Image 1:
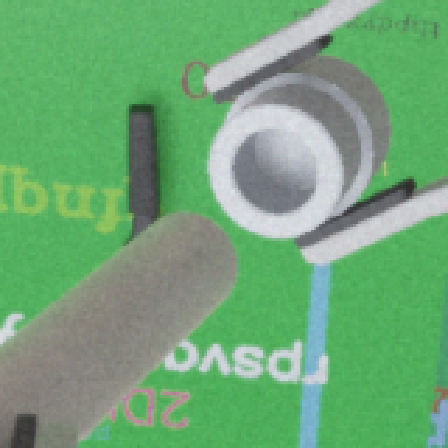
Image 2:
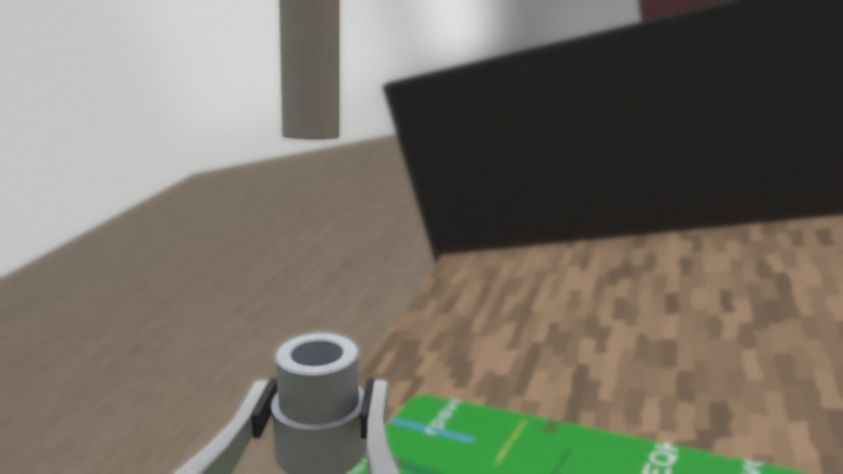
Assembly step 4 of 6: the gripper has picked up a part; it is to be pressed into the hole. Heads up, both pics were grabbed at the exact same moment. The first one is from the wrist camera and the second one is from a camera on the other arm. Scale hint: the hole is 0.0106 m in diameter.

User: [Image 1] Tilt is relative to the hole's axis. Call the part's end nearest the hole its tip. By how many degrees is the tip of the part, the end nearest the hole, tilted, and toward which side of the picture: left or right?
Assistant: 4° to the right
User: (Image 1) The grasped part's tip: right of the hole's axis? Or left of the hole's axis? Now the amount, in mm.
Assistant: 3 mm right
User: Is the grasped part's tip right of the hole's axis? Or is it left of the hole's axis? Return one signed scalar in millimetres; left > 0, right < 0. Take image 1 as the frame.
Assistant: -3
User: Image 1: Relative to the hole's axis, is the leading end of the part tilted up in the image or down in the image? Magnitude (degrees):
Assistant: 1 degree up
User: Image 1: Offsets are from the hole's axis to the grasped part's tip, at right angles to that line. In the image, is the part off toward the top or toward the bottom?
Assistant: Top
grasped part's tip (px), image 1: [189, 261]
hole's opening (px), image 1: [274, 172]
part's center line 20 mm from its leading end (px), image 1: [109, 332]
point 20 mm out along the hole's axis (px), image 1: [230, 217]
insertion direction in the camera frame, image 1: [0.31, -0.16, 0.94]
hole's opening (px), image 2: [317, 351]
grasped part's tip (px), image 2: [310, 136]
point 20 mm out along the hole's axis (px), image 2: [313, 261]
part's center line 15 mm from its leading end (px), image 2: [310, 48]
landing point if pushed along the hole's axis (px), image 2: [319, 361]
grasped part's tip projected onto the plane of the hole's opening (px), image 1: [296, 150]
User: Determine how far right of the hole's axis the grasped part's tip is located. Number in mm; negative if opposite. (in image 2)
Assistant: 0
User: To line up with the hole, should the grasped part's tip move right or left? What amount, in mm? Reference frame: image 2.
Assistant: 0 mm
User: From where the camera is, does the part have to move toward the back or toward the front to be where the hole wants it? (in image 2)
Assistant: back
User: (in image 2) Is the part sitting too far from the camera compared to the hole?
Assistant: No
